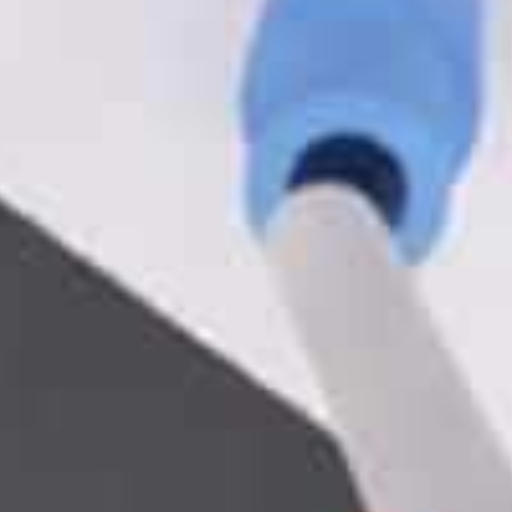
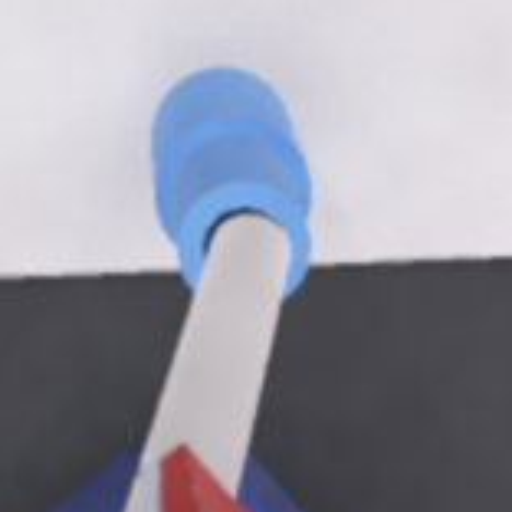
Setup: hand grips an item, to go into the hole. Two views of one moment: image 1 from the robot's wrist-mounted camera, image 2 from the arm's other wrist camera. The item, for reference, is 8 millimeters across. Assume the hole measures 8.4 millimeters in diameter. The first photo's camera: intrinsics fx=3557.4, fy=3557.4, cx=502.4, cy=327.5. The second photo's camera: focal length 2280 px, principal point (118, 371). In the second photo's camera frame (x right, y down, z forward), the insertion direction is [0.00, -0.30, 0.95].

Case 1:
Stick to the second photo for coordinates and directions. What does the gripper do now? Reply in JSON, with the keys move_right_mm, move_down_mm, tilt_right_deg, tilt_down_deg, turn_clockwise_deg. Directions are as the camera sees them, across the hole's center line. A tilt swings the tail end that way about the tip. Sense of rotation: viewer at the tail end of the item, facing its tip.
{"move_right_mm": -0.2, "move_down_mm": 1.6, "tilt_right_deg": 9, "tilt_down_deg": -6, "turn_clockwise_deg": 0}
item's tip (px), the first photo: (323, 243)
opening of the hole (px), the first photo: (346, 193)
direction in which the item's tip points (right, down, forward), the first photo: [-0.19, -0.31, 0.93]
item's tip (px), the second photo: (250, 252)
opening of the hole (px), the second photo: (244, 247)
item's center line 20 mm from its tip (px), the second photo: (229, 328)
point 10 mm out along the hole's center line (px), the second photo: (249, 272)
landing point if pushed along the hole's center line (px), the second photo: (246, 232)
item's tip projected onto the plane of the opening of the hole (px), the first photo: (329, 209)
